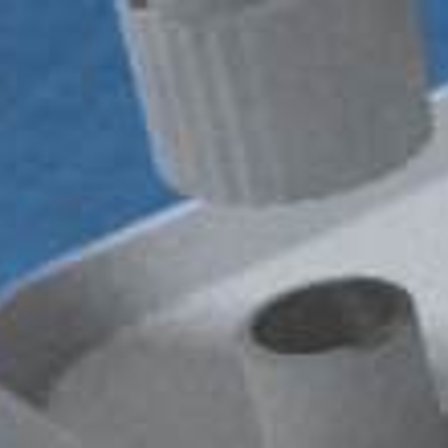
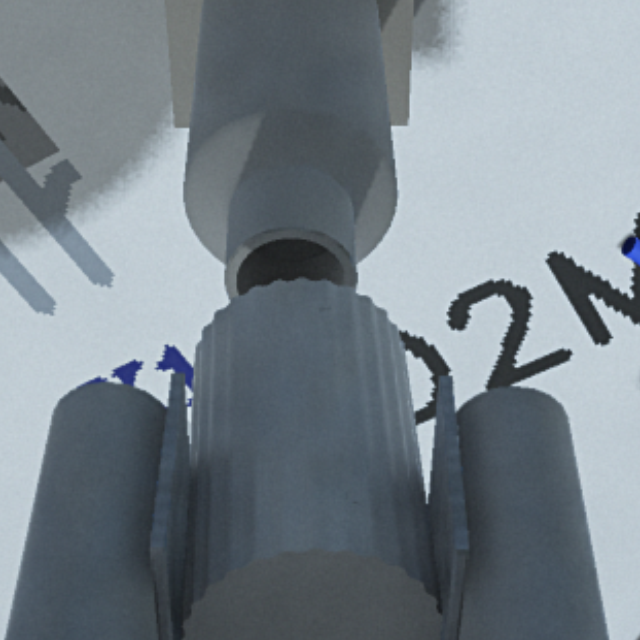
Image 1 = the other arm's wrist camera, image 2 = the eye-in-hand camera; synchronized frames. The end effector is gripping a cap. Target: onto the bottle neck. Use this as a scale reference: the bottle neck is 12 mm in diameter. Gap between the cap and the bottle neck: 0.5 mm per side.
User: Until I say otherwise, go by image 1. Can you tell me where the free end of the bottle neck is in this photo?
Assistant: (324, 317)

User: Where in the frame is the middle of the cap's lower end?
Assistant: (296, 143)

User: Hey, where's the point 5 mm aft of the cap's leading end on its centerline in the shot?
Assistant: (280, 66)

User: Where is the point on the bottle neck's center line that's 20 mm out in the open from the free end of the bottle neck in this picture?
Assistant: (247, 20)

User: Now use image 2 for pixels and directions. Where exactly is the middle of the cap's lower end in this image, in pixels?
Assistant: (300, 363)

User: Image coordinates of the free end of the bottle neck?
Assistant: (291, 282)

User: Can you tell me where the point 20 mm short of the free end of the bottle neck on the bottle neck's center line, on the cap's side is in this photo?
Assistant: (291, 440)

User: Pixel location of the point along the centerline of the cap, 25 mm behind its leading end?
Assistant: (311, 597)

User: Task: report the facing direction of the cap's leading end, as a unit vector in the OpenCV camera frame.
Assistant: [-0.06, -0.58, 0.81]

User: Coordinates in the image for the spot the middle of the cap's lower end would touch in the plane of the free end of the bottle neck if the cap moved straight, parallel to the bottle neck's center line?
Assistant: (299, 274)

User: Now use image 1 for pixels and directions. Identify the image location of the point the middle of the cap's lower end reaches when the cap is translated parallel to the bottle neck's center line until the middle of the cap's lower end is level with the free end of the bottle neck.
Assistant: (341, 316)

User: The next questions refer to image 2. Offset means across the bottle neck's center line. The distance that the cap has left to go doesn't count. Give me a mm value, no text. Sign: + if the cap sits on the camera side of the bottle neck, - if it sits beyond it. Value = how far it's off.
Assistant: 0.9

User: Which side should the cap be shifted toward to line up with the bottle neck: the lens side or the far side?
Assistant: the far side

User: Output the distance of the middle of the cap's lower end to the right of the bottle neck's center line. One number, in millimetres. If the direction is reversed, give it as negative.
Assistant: 0.7

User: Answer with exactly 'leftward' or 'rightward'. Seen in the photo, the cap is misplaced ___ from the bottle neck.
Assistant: rightward

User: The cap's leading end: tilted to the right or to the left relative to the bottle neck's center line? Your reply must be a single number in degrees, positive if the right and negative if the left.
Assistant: -1

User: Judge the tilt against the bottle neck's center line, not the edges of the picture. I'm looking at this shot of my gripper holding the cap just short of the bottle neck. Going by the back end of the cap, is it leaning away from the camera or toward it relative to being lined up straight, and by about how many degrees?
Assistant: Toward the camera, 2°

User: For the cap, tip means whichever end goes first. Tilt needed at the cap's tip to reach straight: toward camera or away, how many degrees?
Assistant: Toward, 2°

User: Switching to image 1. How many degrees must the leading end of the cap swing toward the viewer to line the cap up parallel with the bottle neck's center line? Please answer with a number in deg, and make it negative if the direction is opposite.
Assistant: 1

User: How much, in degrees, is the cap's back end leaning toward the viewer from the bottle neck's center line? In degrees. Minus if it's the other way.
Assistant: 1

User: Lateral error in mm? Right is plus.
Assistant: 1.0 mm
